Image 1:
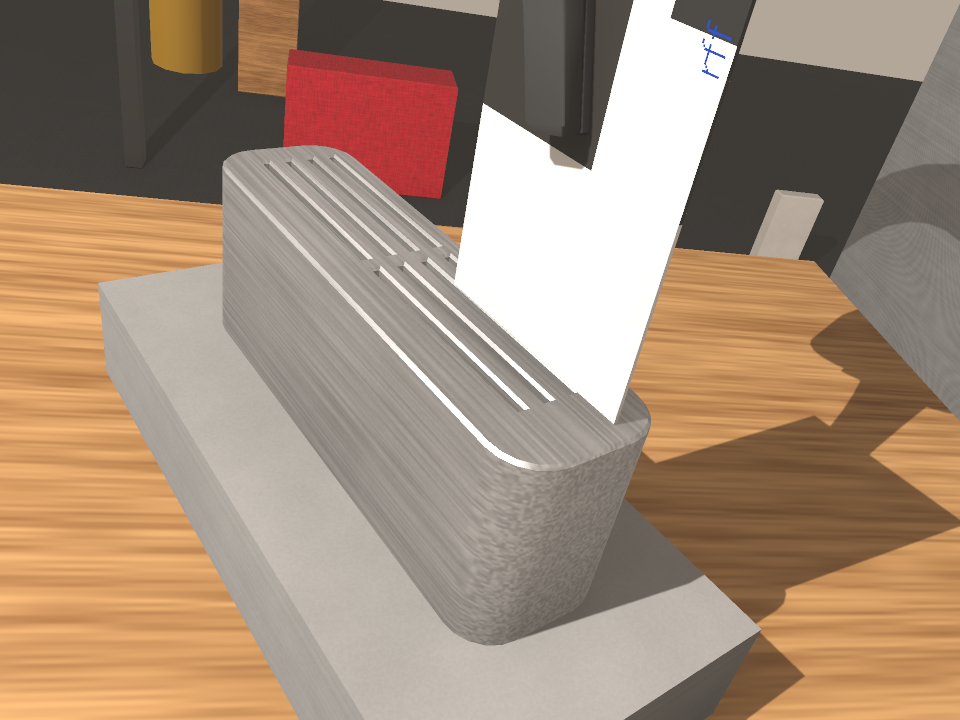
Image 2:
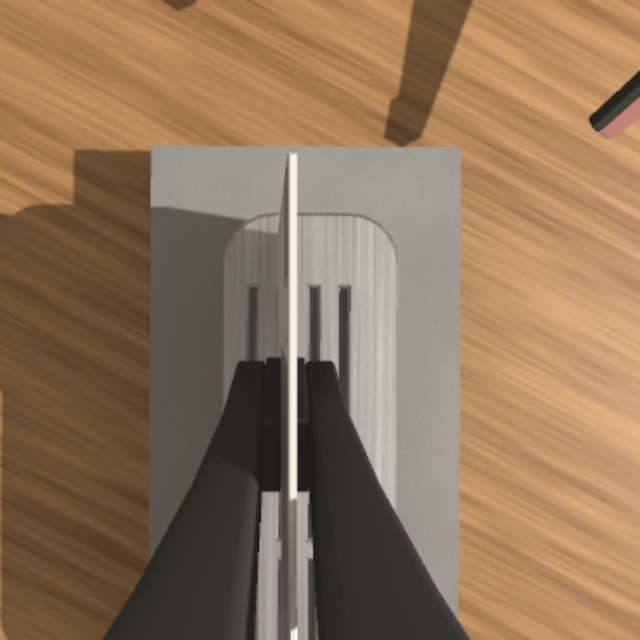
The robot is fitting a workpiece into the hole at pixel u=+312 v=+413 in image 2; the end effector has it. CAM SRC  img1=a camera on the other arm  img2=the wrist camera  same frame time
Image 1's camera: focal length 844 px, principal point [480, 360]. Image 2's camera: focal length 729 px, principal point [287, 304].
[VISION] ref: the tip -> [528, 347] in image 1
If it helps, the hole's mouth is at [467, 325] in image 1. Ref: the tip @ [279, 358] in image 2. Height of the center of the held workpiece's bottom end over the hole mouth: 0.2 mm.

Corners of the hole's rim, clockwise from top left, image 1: [398, 265], [405, 264], [548, 396], [542, 399]
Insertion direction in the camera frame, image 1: [-0.17, 0.80, 0.57]
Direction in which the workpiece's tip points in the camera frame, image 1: [-0.15, 0.80, 0.58]
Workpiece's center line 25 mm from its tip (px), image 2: [281, 368]
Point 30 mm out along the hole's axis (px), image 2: [319, 438]
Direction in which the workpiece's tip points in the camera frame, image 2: [-0.03, 0.00, 1.00]
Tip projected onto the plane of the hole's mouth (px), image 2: [279, 358]
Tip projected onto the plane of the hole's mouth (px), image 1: [527, 348]
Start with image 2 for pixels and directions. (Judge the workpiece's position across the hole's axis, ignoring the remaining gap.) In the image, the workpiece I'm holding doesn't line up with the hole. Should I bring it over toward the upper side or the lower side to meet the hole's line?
lower
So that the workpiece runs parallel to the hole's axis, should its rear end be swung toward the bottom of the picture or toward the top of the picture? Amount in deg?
0 degrees
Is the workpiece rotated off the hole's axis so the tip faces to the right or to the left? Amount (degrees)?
1 degree left
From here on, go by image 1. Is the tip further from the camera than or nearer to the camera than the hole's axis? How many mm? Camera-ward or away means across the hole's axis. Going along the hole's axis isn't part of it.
3.6 mm nearer
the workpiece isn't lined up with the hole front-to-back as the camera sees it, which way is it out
forward, toward the camera
